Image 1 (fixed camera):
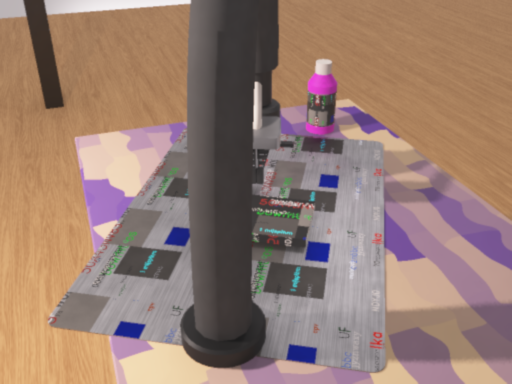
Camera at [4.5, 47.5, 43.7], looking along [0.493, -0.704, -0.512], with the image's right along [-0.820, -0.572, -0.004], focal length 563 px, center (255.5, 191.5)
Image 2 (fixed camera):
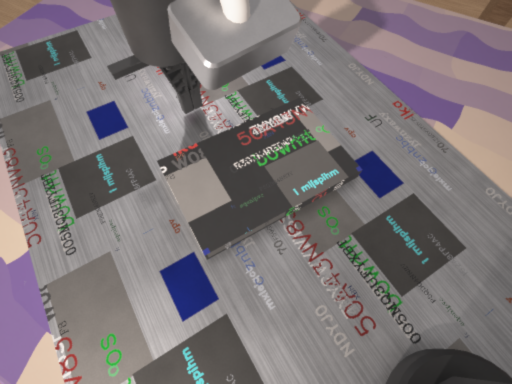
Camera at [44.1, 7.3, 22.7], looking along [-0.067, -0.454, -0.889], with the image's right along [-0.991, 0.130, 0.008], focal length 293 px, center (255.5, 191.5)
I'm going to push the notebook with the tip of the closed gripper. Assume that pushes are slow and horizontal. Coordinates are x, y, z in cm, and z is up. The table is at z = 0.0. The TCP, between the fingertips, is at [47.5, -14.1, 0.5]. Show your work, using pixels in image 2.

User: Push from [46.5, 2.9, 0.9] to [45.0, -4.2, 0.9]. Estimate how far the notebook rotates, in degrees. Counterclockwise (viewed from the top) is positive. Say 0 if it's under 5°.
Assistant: Center of mass: [258, 169]
Path: [213, 279] to [225, 190]
Looking along the push, its line passes 2.7 cm left of the center of mass.
Pushing on the left turns it clockwise.
Answer: -22
